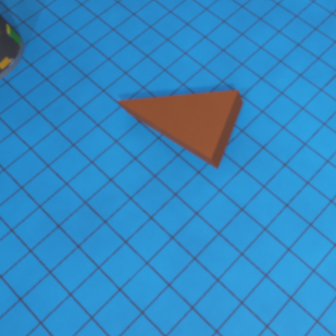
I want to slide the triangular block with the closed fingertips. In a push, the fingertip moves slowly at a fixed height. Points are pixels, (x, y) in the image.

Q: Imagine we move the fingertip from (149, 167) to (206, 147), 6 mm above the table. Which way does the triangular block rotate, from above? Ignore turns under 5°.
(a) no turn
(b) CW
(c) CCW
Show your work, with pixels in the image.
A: In the image, it goes mostly right.
The center of mass is at (192, 121).
The push's line passes below the center of mass.
Pushing right, below the center of mass, turns it counterclockwise.
Answer: c
